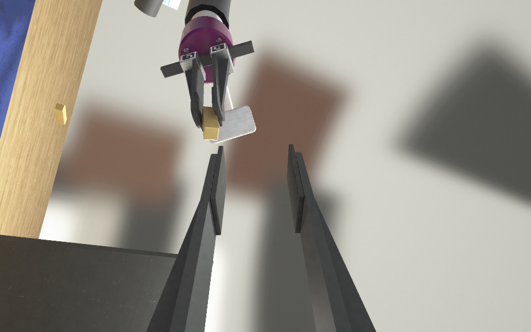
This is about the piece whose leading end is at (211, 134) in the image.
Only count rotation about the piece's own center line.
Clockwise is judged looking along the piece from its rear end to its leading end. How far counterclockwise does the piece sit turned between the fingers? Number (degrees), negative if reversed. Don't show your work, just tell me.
24
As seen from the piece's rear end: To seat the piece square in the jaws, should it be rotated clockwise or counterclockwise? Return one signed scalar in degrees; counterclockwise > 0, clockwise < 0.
-24
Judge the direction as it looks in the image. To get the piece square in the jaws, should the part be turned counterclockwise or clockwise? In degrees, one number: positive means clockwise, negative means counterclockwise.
-24
